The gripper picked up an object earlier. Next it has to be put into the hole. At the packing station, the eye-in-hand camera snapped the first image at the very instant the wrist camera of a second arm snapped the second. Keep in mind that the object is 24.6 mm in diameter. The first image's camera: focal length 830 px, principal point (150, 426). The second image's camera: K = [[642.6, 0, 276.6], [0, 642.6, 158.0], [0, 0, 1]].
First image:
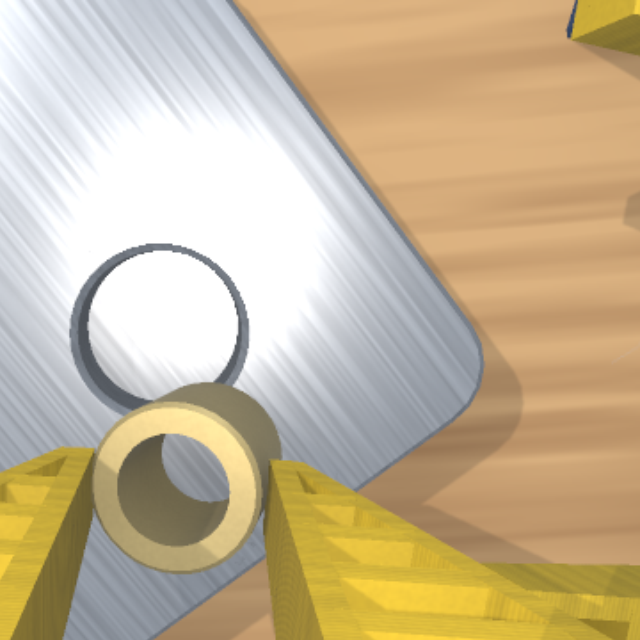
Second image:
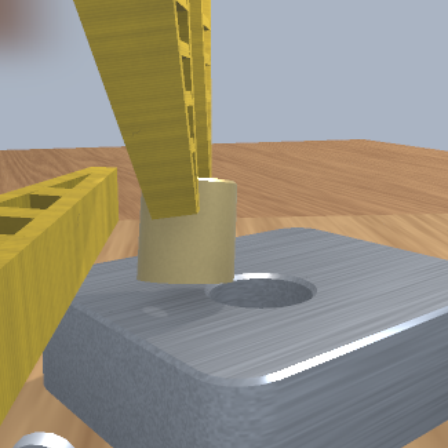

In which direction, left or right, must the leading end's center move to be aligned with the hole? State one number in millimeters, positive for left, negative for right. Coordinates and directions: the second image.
-19.8
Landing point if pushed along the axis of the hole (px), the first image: (207, 448)
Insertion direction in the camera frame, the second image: [-0.01, 0.99, 0.11]
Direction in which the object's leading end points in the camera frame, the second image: [-0.03, 0.99, -0.11]
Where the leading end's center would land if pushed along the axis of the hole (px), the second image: (185, 300)
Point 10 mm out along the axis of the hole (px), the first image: (156, 340)
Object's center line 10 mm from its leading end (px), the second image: (187, 240)
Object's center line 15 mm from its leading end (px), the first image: (188, 474)
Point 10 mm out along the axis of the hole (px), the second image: (261, 253)
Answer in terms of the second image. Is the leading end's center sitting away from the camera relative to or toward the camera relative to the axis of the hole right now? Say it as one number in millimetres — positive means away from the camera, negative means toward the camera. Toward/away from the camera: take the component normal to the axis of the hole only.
-8.0
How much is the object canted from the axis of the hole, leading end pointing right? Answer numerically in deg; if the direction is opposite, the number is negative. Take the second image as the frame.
-2
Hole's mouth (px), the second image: (260, 289)
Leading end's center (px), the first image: (208, 455)
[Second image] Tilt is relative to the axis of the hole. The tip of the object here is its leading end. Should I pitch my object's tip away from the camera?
Yes.
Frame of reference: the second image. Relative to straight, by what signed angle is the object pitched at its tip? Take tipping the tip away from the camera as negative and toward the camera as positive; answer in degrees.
+12°
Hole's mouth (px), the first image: (159, 335)
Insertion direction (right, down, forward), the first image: [0.05, -0.20, 0.98]
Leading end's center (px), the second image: (185, 279)
